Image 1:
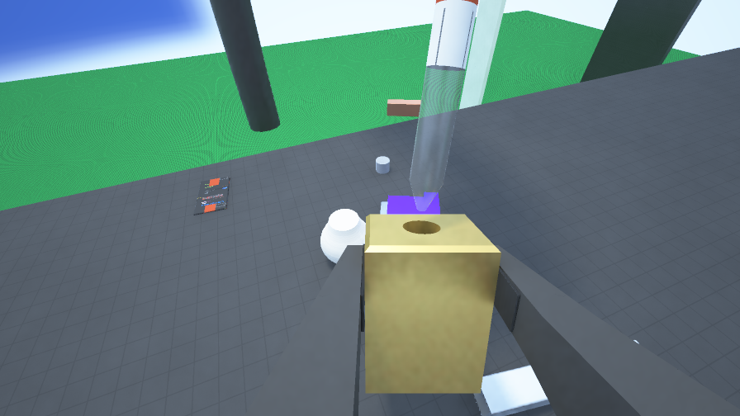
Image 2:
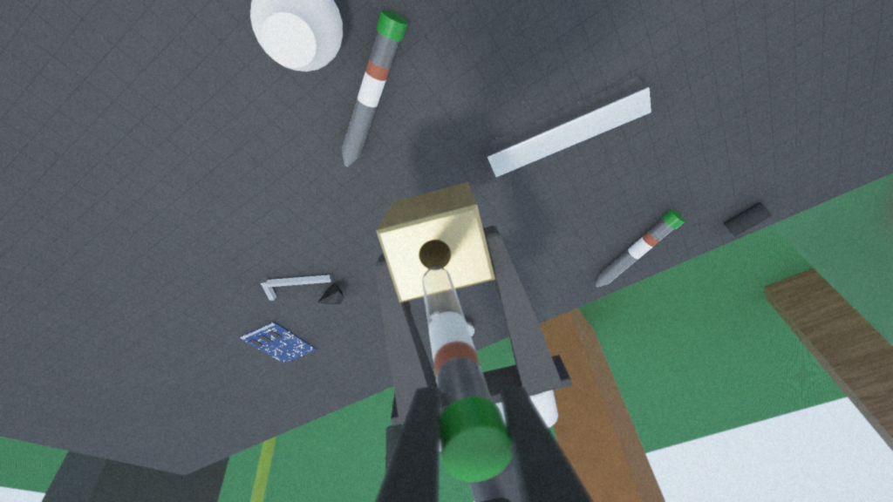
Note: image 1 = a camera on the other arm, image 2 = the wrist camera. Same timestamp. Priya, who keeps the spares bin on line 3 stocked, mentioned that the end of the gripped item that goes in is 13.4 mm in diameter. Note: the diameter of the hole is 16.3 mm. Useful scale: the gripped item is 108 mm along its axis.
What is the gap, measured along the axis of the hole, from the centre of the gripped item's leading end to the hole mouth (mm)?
9
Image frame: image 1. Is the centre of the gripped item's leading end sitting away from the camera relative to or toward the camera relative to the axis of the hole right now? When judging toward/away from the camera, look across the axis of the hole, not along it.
Toward
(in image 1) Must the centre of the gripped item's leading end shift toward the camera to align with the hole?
No
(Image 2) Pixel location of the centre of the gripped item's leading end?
[434, 270]
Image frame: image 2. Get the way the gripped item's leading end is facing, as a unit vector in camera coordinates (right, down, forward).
[-0.12, -0.34, 0.93]
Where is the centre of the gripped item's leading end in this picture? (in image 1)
[421, 209]
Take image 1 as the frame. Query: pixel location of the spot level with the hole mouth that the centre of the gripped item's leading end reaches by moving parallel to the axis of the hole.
[420, 230]
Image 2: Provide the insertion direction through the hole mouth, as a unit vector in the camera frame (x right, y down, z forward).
[-0.01, -0.32, 0.95]
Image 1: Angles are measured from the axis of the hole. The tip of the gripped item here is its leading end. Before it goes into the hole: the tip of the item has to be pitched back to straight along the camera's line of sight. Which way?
Toward the lens
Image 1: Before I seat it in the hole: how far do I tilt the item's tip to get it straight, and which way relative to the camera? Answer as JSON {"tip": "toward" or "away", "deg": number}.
{"tip": "toward", "deg": 2}
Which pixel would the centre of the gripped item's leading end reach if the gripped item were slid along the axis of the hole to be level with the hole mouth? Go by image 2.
[434, 263]
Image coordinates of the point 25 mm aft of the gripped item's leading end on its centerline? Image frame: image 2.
[439, 293]
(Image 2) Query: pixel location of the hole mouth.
[434, 255]
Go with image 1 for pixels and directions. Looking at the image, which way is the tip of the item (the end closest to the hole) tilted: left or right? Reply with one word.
left
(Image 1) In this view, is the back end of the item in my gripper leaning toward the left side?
No
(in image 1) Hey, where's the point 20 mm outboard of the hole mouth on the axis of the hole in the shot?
[424, 181]
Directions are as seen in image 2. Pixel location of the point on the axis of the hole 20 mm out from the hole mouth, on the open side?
[434, 269]
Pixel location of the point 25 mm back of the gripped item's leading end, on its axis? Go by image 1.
[431, 149]
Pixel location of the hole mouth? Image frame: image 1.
[421, 226]
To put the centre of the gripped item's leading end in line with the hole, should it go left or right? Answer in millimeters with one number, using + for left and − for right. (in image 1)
-1
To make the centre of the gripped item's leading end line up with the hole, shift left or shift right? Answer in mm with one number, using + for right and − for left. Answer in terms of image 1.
1
